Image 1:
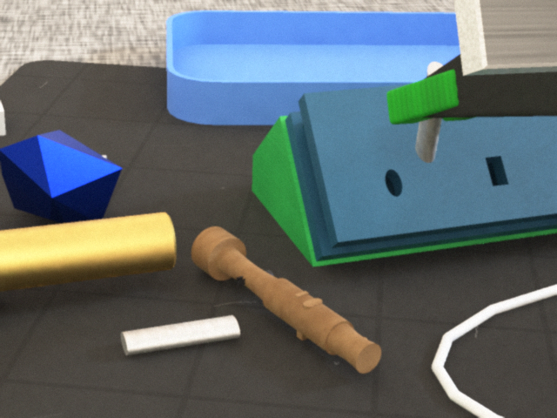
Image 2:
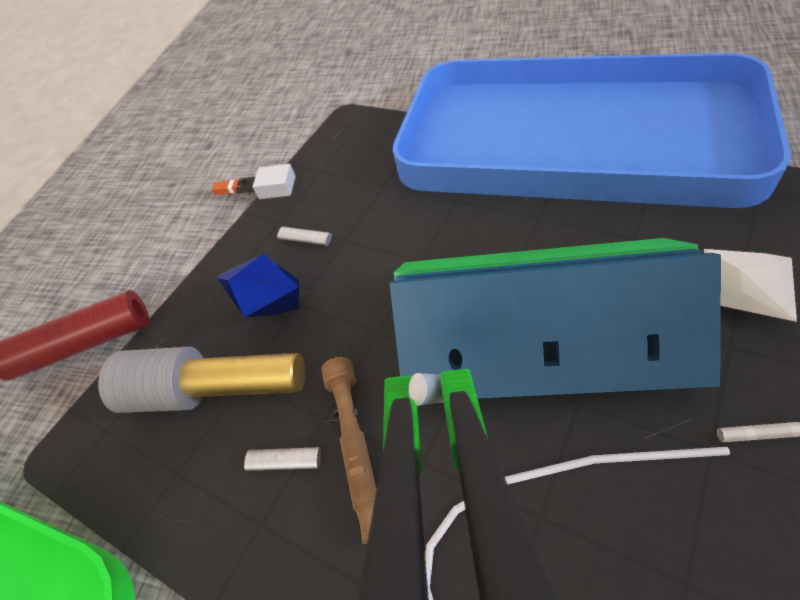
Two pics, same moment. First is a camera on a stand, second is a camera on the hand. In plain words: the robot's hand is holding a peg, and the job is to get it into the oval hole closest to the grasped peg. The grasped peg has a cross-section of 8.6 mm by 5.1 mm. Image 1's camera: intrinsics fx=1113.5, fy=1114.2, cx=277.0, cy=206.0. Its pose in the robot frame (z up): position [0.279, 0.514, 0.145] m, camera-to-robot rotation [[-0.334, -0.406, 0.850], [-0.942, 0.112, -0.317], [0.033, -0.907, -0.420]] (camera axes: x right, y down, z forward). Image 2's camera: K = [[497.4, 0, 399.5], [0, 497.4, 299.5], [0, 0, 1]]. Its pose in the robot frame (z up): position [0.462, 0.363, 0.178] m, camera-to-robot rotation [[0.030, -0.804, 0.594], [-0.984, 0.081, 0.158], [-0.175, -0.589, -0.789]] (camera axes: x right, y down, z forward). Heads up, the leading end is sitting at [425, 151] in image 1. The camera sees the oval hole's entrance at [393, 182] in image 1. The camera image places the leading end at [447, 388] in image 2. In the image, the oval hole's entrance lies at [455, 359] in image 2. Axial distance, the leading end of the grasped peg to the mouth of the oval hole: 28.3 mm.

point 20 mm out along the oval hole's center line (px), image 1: [419, 159]
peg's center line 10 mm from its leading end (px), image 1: [429, 127]
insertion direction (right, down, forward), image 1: [-0.27, 0.32, 0.91]
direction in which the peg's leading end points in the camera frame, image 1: [0.00, 0.60, 0.80]
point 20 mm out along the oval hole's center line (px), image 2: [453, 377]
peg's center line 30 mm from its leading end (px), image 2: [418, 389]
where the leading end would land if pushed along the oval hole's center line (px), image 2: [450, 361]
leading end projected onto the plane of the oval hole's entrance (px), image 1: [388, 184]
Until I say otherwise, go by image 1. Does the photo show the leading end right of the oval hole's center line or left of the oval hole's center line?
left
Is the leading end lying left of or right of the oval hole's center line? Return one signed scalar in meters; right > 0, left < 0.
-0.0016
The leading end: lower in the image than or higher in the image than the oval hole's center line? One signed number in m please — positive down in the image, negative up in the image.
0.0008
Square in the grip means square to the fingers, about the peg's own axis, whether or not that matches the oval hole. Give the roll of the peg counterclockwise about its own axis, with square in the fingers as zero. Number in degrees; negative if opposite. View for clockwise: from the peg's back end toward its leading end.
-8
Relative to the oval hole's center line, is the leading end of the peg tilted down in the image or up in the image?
down
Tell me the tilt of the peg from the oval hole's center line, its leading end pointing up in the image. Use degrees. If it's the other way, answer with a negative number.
-18
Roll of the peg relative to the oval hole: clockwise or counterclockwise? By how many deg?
clockwise, 2 degrees
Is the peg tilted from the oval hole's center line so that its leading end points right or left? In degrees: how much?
right, 15 degrees
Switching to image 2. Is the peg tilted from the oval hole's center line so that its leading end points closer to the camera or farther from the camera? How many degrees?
farther, 19 degrees
